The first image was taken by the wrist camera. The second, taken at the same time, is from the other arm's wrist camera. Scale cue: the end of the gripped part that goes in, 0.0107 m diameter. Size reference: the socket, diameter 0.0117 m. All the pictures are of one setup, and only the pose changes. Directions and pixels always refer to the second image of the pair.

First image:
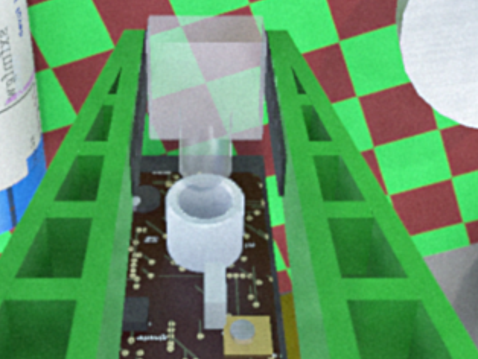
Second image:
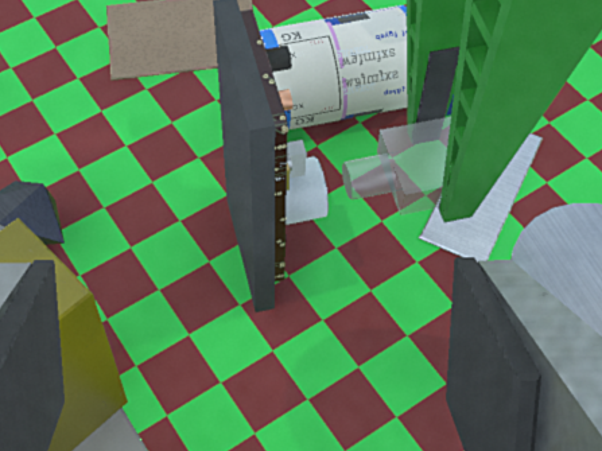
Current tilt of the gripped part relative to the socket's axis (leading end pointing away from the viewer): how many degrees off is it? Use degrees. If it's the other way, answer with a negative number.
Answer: 0.0
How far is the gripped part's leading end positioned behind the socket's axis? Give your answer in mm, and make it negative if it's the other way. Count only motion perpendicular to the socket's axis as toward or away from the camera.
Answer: 0.0
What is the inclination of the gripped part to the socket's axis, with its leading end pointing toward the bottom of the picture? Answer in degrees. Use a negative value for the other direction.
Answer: 0.0
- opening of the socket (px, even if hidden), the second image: [320, 186]
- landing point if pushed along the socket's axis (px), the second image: [320, 186]

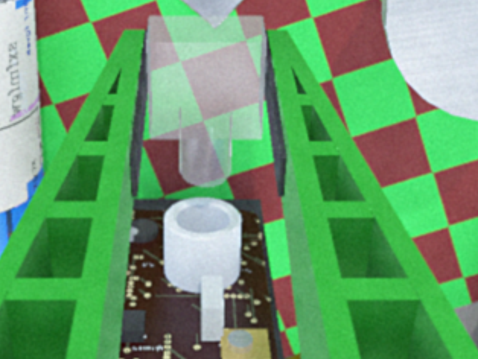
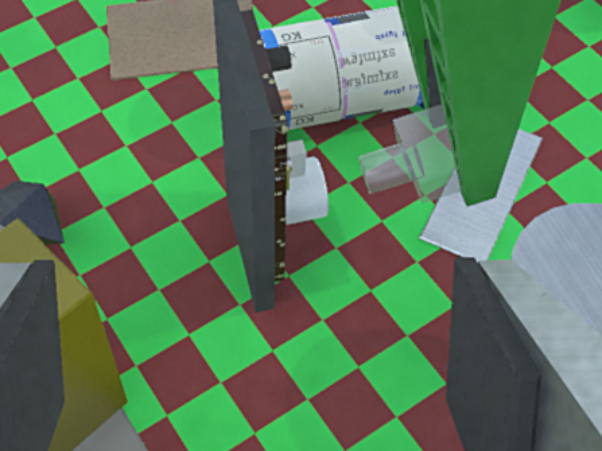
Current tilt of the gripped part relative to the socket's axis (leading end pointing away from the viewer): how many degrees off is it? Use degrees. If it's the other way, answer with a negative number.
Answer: 9.2
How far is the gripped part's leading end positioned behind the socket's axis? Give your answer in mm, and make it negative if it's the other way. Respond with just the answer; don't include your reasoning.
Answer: -1.7
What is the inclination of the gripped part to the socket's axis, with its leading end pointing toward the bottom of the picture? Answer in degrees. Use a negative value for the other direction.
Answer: 6.4
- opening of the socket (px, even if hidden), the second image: [320, 186]
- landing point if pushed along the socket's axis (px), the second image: [321, 183]

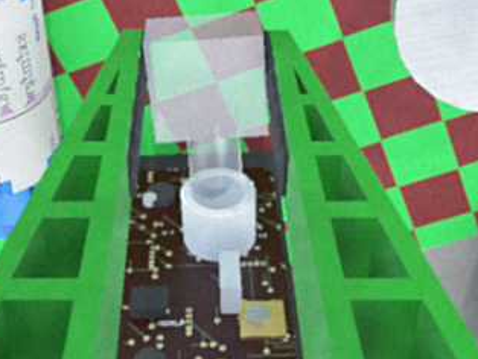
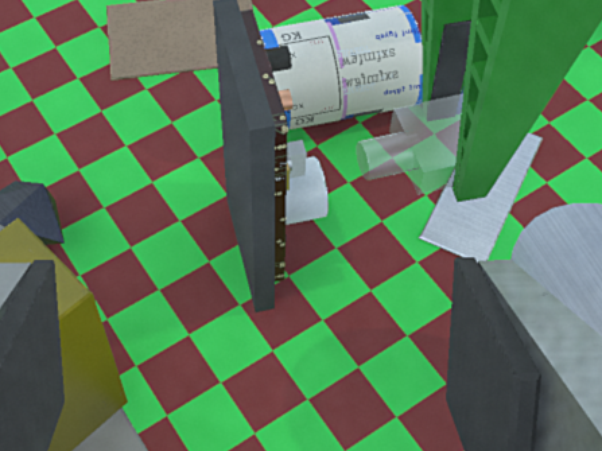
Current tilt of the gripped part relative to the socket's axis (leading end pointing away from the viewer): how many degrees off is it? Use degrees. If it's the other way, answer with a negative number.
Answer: -2.5
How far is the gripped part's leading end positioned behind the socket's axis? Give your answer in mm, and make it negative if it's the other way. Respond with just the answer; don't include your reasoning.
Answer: -6.4
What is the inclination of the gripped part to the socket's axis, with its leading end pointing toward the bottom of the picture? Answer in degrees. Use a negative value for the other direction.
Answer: 1.5
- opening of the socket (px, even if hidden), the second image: [320, 186]
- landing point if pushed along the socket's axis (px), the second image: [321, 169]

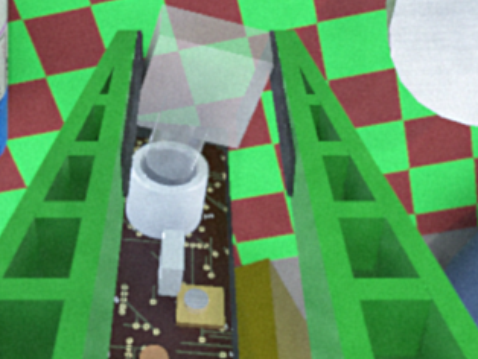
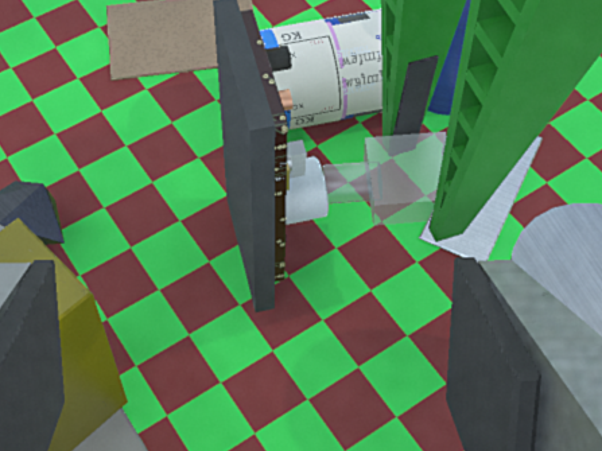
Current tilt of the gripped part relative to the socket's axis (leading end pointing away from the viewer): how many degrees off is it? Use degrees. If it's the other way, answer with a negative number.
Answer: 7.6
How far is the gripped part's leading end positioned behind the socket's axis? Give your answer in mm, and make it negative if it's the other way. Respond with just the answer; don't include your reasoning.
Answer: 0.2
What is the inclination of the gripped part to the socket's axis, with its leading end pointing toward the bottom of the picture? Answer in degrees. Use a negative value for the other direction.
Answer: -6.9
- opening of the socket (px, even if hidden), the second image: [320, 186]
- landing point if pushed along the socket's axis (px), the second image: [320, 185]

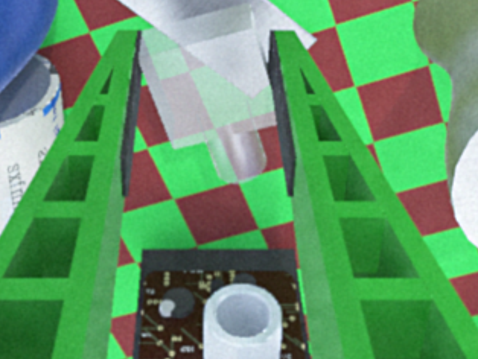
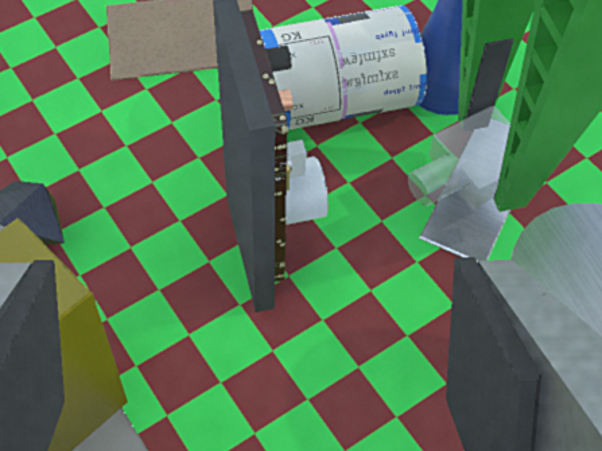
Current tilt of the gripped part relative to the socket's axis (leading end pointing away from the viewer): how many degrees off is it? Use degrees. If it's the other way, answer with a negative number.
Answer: -9.1
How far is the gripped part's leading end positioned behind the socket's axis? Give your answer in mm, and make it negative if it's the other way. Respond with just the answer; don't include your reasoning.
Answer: 10.8
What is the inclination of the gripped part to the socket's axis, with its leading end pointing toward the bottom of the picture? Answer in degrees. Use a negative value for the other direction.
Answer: 14.1
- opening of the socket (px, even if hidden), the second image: [320, 186]
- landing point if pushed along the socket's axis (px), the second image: [318, 209]
